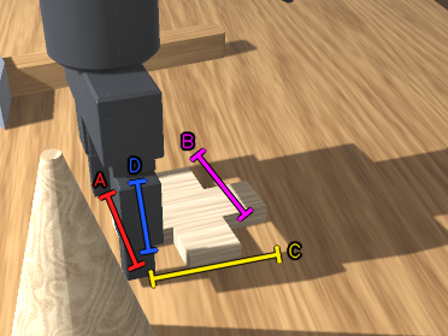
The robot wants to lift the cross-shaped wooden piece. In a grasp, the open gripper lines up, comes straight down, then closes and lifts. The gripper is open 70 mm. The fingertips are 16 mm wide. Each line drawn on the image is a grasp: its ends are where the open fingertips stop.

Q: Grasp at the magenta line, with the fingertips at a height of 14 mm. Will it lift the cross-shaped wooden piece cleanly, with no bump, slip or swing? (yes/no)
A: no
